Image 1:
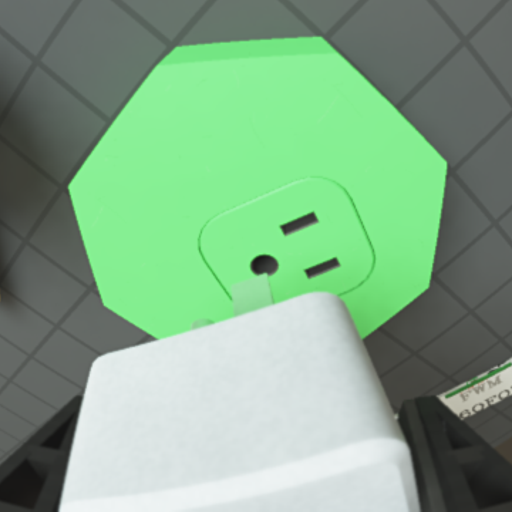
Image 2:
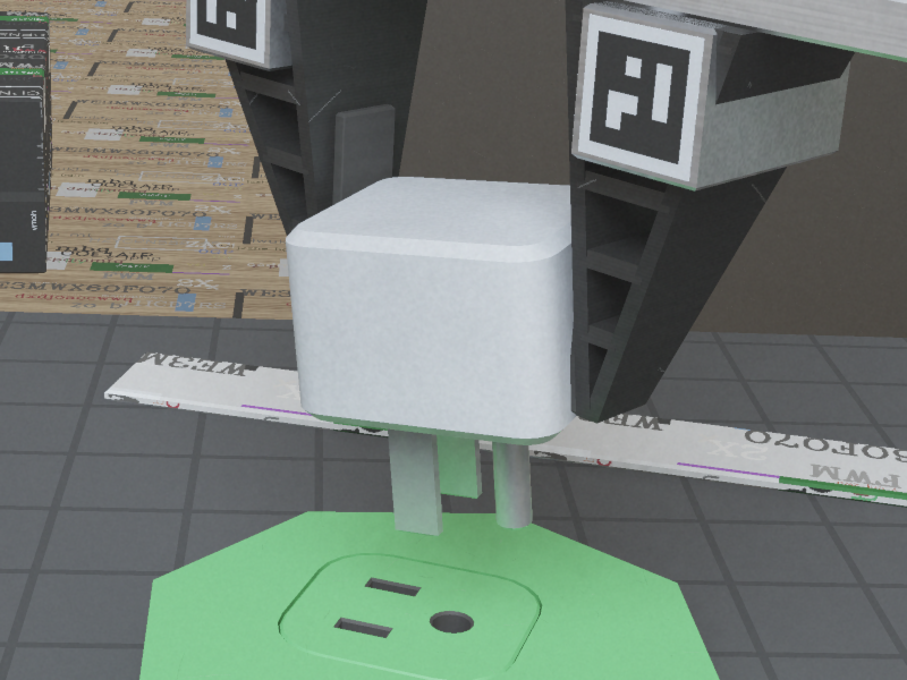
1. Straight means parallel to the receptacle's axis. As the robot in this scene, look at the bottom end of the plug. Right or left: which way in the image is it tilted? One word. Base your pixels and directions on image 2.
right
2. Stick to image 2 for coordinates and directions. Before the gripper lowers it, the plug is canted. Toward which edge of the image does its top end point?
Left
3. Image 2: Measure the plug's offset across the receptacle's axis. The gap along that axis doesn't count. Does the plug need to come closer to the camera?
No.
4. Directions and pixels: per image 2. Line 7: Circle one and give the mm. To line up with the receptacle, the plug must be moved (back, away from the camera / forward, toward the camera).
Back, away from the camera, 7.7 mm
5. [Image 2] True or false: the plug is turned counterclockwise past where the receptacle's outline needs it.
False
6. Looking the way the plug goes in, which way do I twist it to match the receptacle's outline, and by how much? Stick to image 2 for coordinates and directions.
Counterclockwise, 7.7°
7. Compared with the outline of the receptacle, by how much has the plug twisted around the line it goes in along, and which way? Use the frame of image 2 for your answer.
Clockwise, 7.7°.
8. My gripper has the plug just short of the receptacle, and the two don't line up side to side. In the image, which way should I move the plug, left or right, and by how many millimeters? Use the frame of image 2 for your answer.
Left, 7.7 mm
